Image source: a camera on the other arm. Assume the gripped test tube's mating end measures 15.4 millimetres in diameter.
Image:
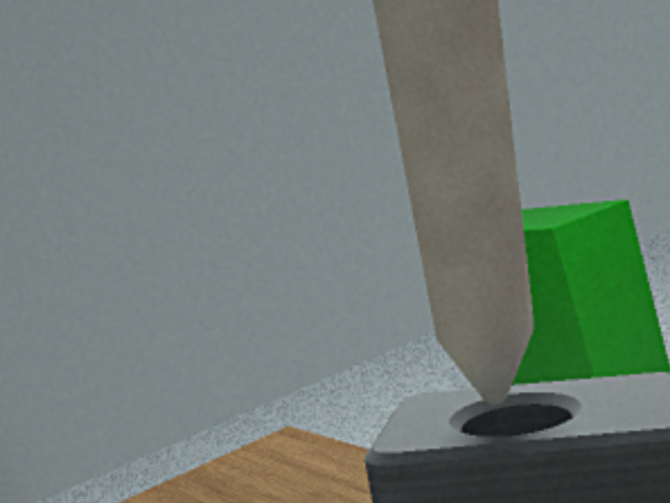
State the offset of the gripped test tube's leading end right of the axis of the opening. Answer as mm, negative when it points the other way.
-3.1
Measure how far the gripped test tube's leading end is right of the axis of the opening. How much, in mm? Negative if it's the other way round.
-3.1
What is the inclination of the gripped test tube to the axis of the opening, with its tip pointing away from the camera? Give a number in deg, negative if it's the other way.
20
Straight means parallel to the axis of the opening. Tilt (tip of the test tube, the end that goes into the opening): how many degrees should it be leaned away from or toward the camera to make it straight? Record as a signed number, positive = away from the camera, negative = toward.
-20°
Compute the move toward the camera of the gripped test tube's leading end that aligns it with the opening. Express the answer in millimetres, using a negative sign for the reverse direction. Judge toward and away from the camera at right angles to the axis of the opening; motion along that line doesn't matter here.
-0.2
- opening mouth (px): x=516, y=412
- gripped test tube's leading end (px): x=495, y=397
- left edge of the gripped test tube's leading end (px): x=483, y=398
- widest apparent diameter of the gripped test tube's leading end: 23 px
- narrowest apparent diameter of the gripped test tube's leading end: 14 px
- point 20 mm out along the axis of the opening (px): x=501, y=296
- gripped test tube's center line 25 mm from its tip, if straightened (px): x=475, y=247
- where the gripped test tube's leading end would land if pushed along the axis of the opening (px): x=497, y=415
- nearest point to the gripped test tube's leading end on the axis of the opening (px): x=513, y=394
